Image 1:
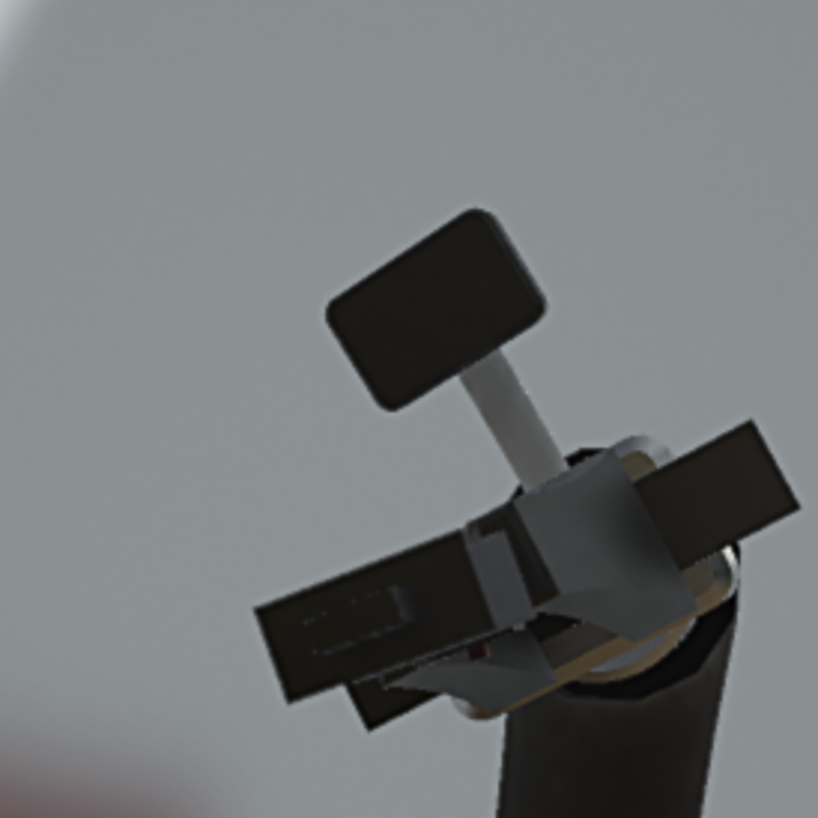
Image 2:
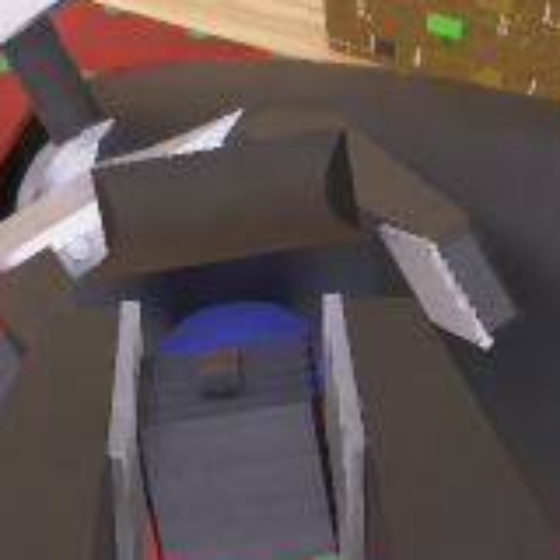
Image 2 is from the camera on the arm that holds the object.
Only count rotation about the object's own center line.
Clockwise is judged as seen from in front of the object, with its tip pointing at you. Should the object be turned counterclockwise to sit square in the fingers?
Yes
